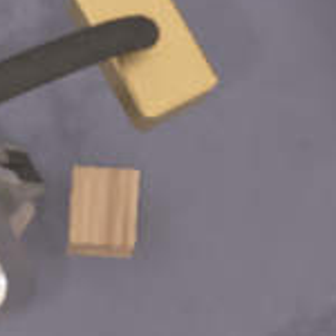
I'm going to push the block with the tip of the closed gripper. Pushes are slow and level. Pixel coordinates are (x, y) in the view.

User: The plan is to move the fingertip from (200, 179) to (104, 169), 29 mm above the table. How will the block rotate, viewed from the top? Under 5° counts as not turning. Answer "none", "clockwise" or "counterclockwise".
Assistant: counterclockwise
